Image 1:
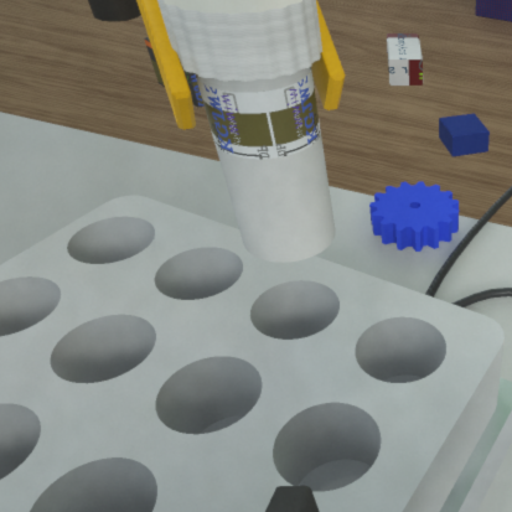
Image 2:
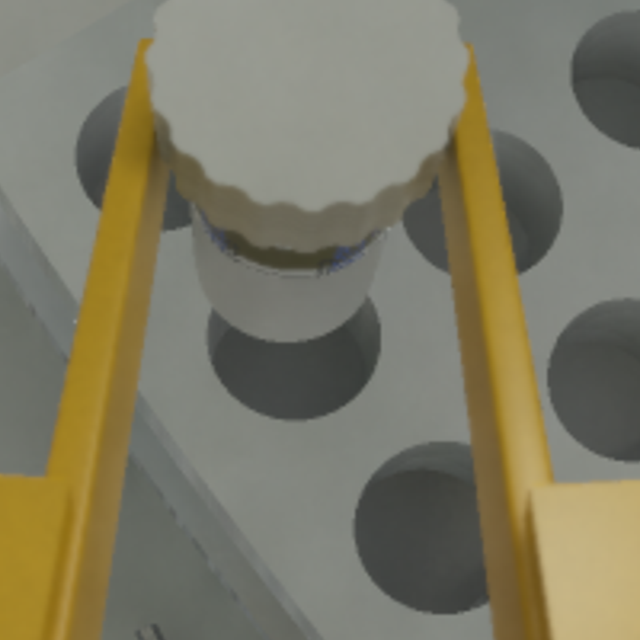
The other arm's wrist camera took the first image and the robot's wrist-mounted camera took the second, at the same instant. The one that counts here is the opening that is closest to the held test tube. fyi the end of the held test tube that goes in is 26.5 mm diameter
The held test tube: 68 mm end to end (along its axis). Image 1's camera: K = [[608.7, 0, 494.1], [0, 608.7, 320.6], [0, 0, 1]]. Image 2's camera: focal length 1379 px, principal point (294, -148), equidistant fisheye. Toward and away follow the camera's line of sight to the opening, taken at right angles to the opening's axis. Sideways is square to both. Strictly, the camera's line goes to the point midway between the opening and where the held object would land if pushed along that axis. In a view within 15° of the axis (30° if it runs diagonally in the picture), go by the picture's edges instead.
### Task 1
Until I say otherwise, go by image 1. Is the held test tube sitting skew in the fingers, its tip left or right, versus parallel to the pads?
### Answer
right

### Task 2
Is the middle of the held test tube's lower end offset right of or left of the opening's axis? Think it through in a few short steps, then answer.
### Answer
Tip at (290, 237), opening at (295, 308)
Gap along the axis ≈ 31.6 mm
Pushed straight in, it lands at (306, 313)
Its miss has a component of 9.4 px right
Scale that way ≈ 3.11 px/mm
Offset = 9.4 / 3.11 = 3.0 mm
=> right

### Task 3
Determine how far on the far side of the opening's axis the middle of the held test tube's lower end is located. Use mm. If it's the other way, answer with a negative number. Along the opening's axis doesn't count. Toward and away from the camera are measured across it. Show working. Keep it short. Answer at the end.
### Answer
Image 1: tip at (290, 237), opening at (295, 308)
Image 2: tip at (285, 257), opening at (294, 336)
Let g be the gap along the axis, d the offset away from image 1's camera, and s the offset to the right in image 1
s ≈ 3.0 mm
In image 1 it looks 21.1 mm out along the axis: 0.74 g + 0.67 d - 0.01 s = 21.1
In image 2 it looks 11.4 mm out along the axis: 0.25 g - 0.97 d + 0.03 s = 11.4
Solving: g = 31.7 mm, d = -3.5 mm
=> -3.5

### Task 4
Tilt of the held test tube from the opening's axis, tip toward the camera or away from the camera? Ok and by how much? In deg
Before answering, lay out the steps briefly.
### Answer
If it were straight, the held test tube would be seen about 54° from end-on
It's seen about 55° from end-on
Its rear end leans 55 - 54 = 1° away from the camera, so its tip points toward the camera
=> toward, 1°
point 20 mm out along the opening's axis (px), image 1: (285, 262)
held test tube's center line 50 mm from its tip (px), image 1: (254, 69)
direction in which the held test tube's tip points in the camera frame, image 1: [-0.06, 0.72, 0.70]
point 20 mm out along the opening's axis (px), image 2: (298, 304)
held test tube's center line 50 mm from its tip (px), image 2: (300, 125)
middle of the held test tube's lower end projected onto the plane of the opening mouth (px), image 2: (279, 313)

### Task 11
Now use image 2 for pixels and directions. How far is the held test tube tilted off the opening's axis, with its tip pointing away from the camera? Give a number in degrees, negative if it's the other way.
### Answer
0
